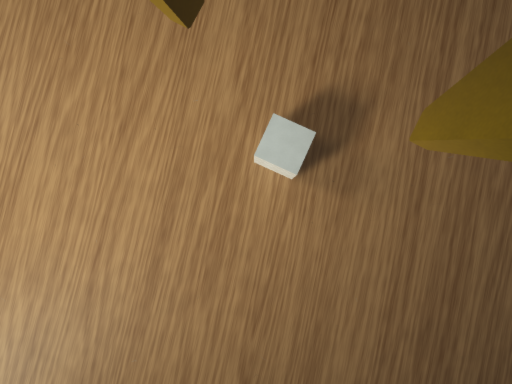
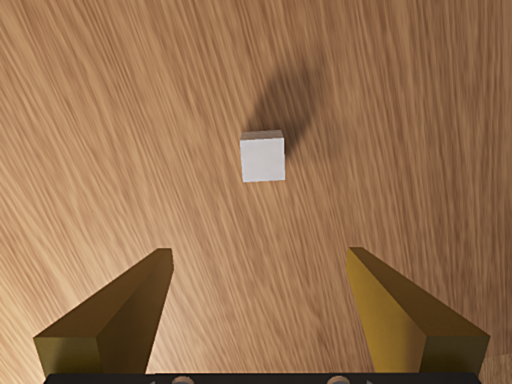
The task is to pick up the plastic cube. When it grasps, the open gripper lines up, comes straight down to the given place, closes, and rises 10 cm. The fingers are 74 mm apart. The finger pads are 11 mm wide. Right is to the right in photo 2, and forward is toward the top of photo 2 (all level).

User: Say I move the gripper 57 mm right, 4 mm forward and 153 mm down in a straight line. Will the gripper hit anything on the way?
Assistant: Yes
